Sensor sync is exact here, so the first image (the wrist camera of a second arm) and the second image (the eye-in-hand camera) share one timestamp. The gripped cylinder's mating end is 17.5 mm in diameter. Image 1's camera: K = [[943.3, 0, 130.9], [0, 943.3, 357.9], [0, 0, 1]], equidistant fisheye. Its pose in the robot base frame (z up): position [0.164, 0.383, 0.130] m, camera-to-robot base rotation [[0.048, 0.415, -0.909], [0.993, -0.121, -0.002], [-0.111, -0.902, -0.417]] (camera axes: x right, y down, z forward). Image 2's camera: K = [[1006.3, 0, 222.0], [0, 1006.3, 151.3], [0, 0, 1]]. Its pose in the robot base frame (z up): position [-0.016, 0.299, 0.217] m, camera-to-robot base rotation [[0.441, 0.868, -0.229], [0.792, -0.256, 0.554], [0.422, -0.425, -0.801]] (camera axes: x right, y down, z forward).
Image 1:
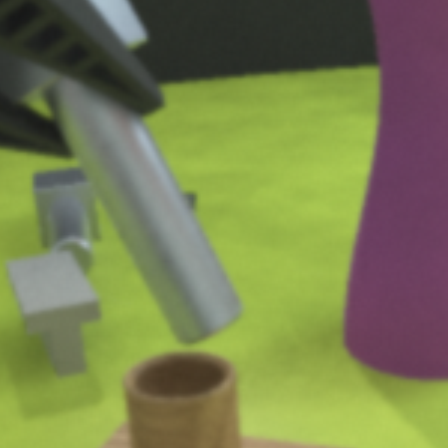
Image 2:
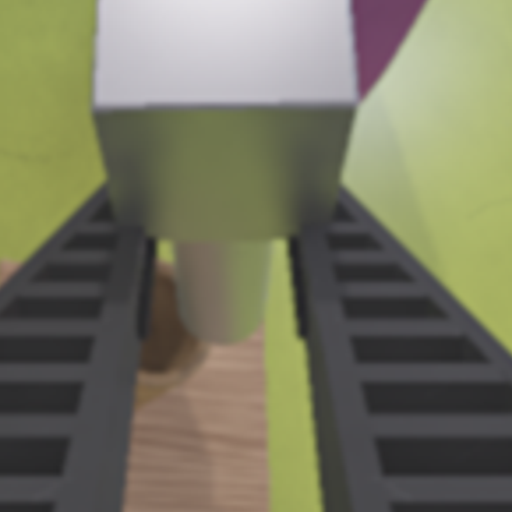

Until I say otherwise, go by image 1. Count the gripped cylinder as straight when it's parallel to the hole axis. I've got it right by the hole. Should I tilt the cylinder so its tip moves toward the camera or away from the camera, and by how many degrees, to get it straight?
Tip away from the camera, 10.8°
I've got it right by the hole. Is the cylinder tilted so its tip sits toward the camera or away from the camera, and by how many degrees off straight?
Tip toward the camera, 10.8°
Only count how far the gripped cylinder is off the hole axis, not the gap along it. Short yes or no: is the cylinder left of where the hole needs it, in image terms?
No
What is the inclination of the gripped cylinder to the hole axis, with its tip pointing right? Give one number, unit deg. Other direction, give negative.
22.7
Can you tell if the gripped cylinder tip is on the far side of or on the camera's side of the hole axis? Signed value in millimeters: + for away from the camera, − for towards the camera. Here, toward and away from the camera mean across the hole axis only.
-3.5
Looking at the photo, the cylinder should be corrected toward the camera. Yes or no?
No
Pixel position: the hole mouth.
[179, 374]
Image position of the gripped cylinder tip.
[212, 328]
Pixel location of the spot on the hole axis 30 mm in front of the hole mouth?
[167, 256]
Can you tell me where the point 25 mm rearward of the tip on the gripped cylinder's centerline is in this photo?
[161, 233]
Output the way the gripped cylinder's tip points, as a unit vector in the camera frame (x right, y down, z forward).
[0.48, 0.86, 0.20]
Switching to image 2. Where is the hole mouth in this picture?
[154, 319]
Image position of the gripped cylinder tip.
[222, 304]
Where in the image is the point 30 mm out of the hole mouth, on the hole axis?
[215, 271]
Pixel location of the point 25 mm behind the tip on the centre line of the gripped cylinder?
[222, 258]
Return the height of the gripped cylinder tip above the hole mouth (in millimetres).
12.7 mm
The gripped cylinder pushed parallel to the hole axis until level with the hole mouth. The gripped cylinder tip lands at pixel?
[197, 323]
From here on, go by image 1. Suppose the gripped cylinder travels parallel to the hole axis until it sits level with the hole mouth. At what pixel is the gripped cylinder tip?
[216, 377]
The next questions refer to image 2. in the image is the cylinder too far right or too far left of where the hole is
too far right
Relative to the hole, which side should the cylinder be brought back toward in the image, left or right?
Left
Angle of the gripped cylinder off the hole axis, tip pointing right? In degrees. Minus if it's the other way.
25.0
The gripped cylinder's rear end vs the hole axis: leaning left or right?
left
